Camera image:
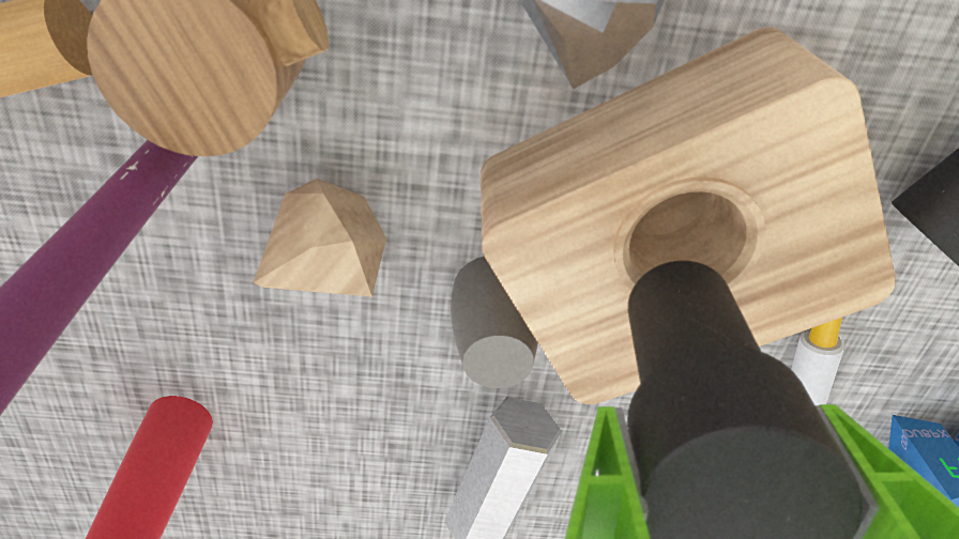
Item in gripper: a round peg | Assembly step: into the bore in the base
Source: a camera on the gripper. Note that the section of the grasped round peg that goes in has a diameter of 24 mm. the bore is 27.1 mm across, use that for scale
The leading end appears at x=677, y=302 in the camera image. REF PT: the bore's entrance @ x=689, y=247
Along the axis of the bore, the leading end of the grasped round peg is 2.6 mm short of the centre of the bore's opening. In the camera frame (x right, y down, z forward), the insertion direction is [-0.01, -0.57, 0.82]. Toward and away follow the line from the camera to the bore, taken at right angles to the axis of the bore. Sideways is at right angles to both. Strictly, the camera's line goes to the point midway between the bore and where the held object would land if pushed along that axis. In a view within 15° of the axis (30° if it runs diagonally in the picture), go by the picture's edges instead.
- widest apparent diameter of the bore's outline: 122 px
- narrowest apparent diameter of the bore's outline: 93 px
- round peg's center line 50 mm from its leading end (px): x=721, y=435
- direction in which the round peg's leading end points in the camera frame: [0.12, -0.41, 0.91]
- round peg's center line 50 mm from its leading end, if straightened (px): x=749, y=475
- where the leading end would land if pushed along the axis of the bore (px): x=675, y=296

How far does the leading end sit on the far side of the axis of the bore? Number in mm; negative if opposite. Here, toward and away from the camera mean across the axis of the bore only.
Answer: 12

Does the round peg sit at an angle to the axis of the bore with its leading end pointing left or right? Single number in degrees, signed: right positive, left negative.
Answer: 1.6

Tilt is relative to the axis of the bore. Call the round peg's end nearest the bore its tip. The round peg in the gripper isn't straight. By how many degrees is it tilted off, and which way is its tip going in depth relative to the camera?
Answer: 12.9°, tip away from the camera
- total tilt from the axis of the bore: 13.0°
